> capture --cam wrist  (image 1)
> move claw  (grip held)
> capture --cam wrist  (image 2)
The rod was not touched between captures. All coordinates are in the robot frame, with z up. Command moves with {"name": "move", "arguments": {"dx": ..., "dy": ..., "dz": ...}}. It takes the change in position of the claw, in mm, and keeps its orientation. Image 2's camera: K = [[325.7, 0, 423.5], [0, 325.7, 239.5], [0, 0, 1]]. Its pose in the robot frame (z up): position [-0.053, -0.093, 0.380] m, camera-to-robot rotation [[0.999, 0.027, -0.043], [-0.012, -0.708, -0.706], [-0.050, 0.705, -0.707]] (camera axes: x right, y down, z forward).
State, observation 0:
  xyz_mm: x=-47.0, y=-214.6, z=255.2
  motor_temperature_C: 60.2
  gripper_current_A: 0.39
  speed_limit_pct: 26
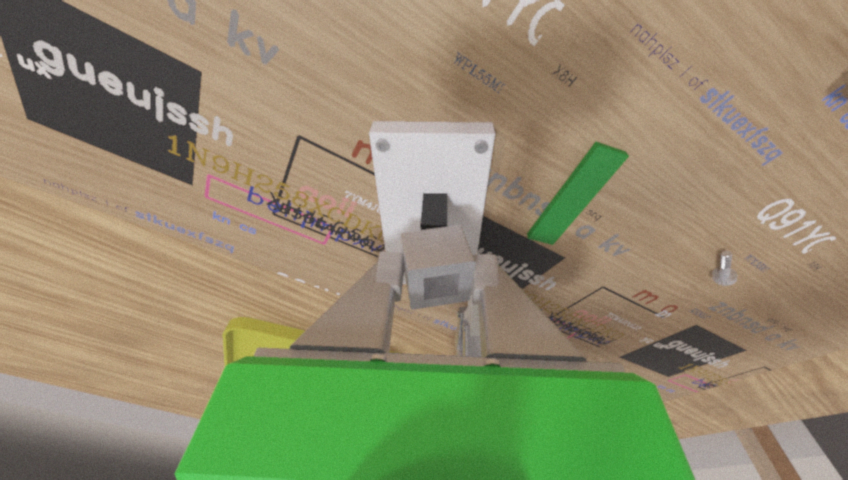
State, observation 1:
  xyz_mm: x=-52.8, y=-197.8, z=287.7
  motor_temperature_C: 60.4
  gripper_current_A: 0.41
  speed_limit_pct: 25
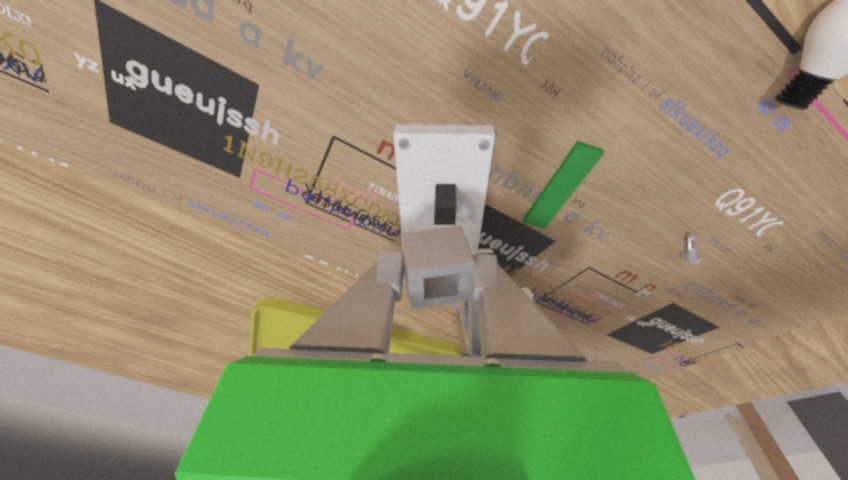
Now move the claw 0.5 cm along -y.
{"name": "move", "arguments": {"dx": 0.0, "dy": -5.0, "dz": 0.0}}

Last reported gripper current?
0.41 A

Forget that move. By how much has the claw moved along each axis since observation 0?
x=-5.8, y=16.8, z=32.5

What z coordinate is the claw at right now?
287.7
